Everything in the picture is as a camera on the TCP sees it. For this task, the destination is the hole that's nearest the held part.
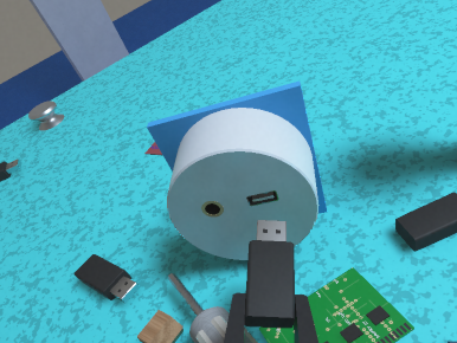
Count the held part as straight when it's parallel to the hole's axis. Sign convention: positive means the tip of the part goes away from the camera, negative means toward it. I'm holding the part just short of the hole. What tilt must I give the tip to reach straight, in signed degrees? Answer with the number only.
6

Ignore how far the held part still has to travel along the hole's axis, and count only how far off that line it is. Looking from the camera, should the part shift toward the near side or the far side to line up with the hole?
Near side

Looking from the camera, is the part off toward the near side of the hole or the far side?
Far side

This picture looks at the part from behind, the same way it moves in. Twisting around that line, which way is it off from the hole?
Clockwise.

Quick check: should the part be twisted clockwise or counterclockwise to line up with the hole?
counterclockwise

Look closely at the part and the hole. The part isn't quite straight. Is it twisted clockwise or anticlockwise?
clockwise

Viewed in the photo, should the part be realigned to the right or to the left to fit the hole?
Left

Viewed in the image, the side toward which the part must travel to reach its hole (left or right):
Left

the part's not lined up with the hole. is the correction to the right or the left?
to the left

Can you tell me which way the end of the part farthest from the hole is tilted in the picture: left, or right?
Left

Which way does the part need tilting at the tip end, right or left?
Left

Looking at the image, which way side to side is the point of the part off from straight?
Right
